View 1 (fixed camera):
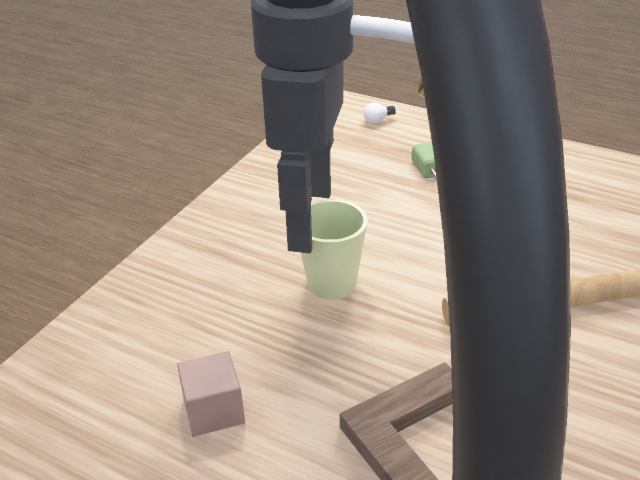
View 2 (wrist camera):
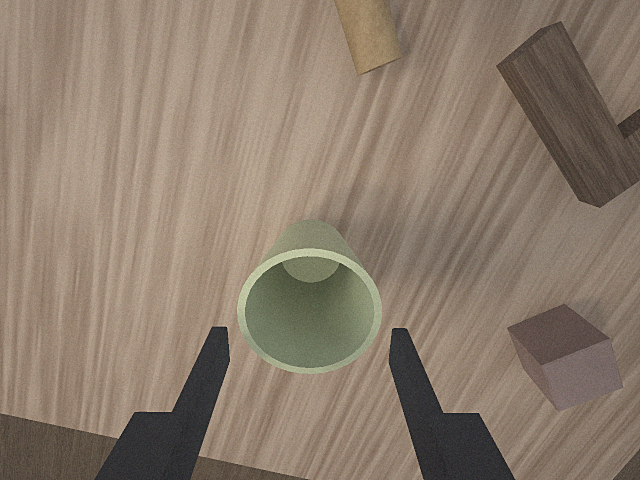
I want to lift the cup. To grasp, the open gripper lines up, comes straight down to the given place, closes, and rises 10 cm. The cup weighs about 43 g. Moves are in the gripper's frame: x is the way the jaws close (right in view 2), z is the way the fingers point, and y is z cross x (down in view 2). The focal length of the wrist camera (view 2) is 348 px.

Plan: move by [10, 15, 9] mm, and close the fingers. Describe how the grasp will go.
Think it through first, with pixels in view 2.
Open fingertips: [254, 355] and [401, 357]
Their height above the table: 60 mm
Way in: clear.
The fingers overlap it by 13 mm from their tips.
They meet a corner or a slope.
That's too steep for friction to hold.
Answer: It slips out as the fingers close.
